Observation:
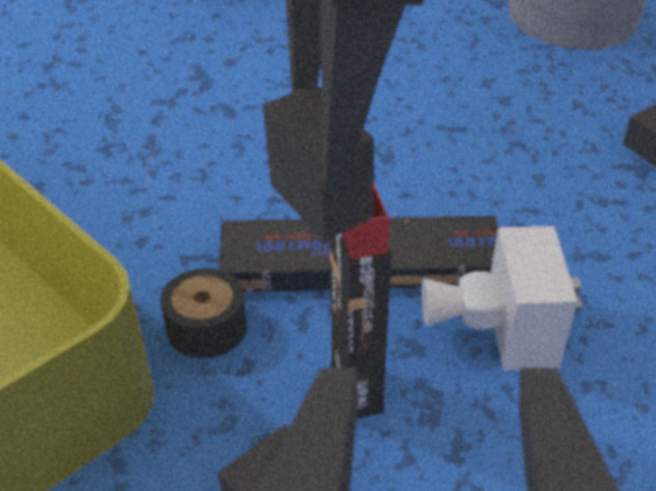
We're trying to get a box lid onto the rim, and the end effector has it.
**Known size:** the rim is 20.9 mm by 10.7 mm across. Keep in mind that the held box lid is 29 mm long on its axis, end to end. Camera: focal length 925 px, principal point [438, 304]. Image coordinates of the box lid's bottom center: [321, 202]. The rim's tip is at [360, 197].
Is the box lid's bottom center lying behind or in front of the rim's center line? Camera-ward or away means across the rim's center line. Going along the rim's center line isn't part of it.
in front
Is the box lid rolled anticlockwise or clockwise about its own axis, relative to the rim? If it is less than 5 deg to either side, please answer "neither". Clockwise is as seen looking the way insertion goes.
anticlockwise
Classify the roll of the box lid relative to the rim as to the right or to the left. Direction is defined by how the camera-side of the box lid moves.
right
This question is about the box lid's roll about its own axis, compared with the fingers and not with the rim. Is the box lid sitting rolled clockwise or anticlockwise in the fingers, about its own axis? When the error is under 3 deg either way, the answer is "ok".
anticlockwise
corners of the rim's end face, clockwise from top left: [333, 176], [369, 171], [389, 218], [352, 224]
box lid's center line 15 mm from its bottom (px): [319, 161]
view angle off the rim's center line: 50 deg
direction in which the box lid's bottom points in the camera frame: [-0.07, 0.62, 0.78]
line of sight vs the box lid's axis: 45 deg
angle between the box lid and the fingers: 7 deg
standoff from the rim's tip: 0.0013 m
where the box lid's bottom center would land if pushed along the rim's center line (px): [321, 205]
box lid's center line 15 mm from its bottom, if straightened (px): [320, 158]
